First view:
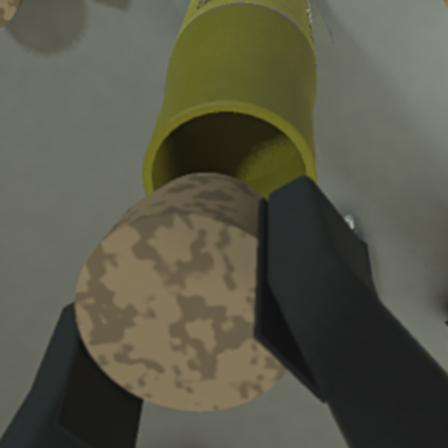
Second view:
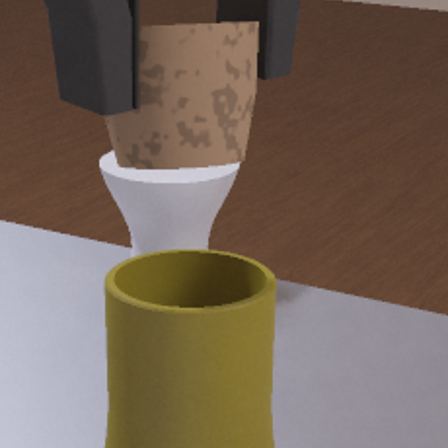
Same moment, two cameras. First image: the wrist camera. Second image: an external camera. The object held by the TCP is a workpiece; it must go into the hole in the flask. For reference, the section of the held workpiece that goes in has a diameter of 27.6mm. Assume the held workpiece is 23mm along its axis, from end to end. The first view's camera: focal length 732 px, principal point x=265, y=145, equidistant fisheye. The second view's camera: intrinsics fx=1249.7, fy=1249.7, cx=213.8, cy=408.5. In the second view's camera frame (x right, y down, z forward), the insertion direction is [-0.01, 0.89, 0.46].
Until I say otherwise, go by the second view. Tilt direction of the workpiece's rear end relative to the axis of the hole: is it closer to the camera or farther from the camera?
farther

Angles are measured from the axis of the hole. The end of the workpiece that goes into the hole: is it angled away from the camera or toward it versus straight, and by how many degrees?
Toward the camera, 11°

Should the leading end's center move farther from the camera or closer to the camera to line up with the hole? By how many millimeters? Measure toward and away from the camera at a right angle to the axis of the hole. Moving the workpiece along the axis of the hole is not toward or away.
2 mm closer

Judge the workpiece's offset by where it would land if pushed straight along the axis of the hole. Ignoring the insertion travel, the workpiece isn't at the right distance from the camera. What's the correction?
Bring it closer to the camera.

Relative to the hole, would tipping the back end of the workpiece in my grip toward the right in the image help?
Yes

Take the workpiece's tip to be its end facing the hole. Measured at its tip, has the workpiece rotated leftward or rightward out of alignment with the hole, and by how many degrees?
Rightward, 3°

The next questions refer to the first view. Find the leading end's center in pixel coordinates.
x=209, y=241

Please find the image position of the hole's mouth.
x=228, y=181

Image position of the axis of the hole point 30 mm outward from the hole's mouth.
x=215, y=289

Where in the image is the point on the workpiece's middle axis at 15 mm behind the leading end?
x=196, y=288

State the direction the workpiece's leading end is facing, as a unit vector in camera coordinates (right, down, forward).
[0.05, -0.31, 0.95]

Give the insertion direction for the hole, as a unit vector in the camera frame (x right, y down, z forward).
[0.02, -0.48, 0.88]

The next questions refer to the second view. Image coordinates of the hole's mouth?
x=190, y=278

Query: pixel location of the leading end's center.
x=181, y=162

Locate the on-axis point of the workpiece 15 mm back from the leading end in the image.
x=176, y=75

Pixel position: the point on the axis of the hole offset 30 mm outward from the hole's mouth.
x=191, y=116

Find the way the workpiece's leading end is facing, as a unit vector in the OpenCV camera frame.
[0.04, 0.96, 0.29]

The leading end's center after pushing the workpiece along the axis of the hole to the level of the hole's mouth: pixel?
x=181, y=273

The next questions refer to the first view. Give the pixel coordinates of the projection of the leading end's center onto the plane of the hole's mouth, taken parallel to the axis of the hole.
x=220, y=171
